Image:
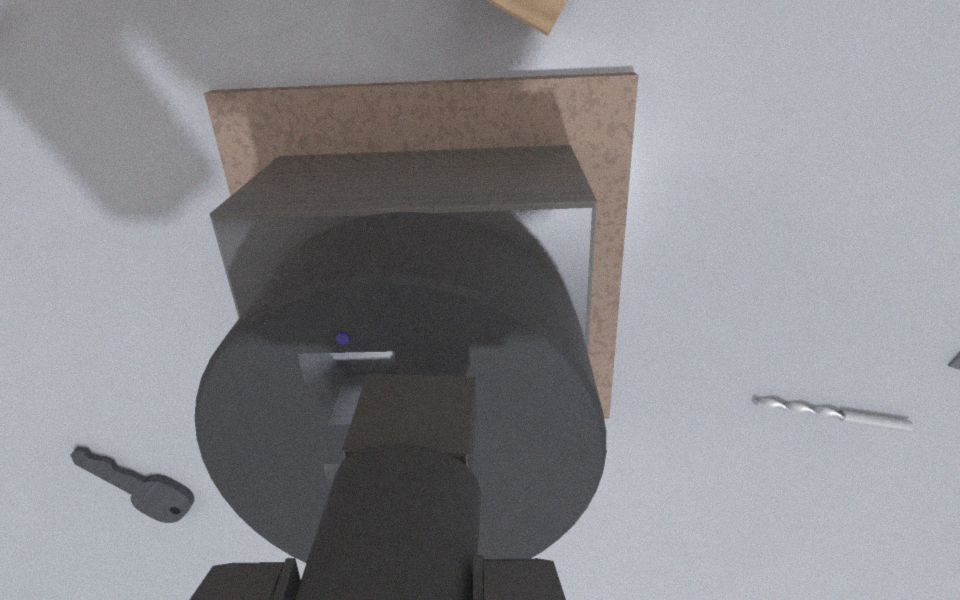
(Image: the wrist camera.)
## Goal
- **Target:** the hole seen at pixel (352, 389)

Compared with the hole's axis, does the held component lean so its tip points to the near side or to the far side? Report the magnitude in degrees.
near side, 7 deg
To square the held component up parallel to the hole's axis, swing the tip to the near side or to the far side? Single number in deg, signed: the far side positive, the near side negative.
7
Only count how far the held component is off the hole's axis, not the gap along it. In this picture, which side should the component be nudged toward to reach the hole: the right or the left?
It should be nudged toward the left.
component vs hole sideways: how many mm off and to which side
11.3 mm, right
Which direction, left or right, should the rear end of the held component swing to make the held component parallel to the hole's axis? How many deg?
right, 1 deg
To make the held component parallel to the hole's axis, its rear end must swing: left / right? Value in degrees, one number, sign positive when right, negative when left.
1
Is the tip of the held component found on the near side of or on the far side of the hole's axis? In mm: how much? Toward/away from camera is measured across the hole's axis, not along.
near side, 6.9 mm
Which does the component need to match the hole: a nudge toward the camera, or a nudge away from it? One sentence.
It needs a nudge away from the camera.
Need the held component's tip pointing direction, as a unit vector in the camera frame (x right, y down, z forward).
[0.07, -0.57, 0.82]
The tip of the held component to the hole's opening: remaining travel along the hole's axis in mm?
9.4 mm
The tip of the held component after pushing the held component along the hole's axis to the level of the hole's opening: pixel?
[430, 371]
